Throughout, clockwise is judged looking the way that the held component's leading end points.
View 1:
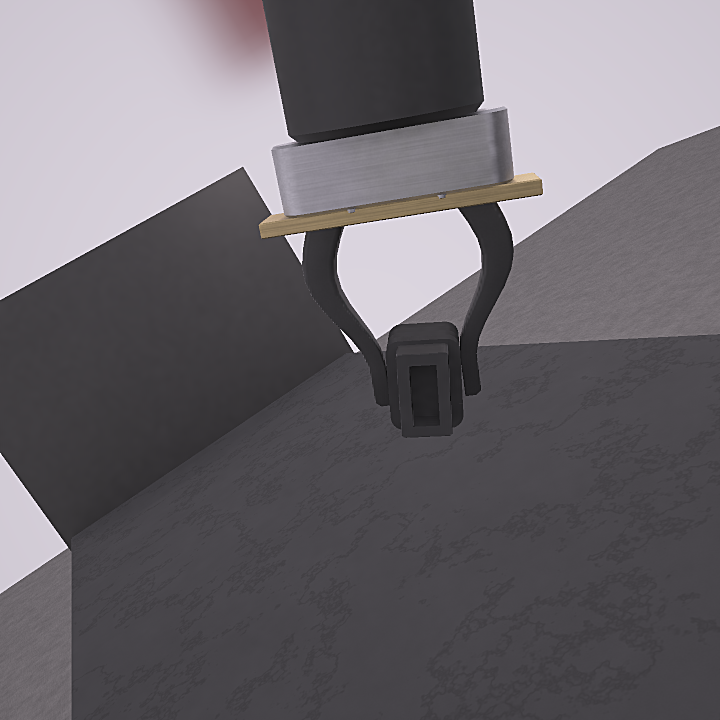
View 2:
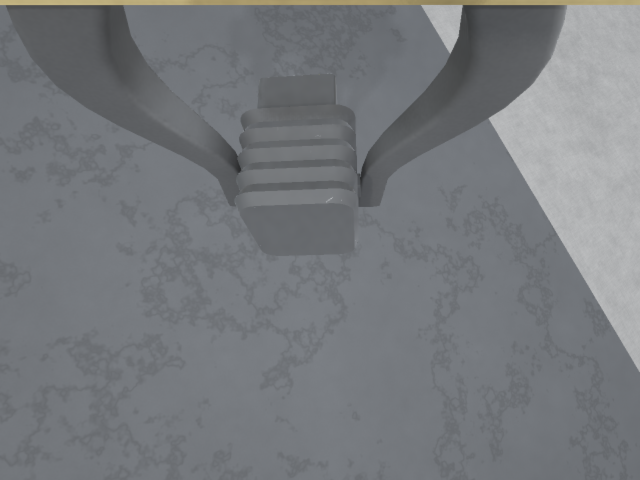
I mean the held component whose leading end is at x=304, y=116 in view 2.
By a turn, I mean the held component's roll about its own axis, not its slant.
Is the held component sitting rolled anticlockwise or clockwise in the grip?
Anticlockwise
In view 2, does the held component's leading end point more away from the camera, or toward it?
Away
